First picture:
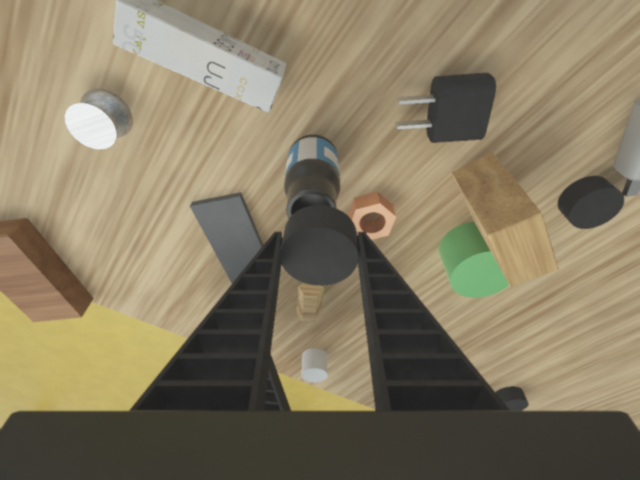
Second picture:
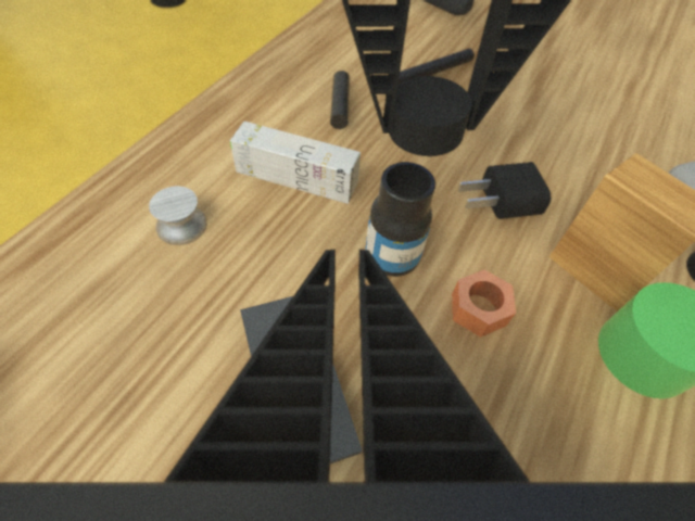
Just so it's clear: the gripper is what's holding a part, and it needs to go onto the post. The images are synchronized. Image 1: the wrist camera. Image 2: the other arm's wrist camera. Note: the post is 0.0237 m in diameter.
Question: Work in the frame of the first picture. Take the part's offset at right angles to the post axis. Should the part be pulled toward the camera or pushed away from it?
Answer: pushed

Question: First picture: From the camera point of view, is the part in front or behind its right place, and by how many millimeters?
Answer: In front, 5 mm

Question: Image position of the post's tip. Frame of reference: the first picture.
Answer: x=311, y=212

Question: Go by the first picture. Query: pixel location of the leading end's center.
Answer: x=320, y=234

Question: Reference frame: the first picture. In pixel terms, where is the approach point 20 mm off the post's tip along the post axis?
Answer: x=310, y=239

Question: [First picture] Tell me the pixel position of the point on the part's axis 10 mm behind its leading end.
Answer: x=319, y=250

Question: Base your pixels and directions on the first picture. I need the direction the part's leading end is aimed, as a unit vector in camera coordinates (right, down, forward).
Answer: [0.05, -0.64, 0.77]

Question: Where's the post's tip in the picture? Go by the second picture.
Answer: x=408, y=180

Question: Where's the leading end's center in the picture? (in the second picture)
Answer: x=425, y=130

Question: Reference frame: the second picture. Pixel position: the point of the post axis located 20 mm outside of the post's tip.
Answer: x=416, y=144

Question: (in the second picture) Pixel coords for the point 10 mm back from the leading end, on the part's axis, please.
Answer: x=429, y=109

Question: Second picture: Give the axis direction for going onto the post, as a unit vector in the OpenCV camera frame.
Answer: [-0.05, 0.57, 0.82]

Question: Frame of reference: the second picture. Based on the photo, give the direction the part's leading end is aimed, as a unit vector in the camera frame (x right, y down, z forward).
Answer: [0.00, 0.57, 0.82]

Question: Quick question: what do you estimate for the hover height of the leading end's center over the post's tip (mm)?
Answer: 23

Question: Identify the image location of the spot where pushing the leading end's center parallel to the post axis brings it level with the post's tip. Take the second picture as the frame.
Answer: x=416, y=172

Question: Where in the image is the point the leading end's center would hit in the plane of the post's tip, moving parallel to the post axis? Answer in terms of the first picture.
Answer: x=320, y=203

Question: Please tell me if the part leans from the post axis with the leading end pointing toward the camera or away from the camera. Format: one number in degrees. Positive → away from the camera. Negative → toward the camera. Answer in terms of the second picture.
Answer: 1

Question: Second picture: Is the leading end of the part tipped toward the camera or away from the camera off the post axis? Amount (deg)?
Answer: 1 degree away
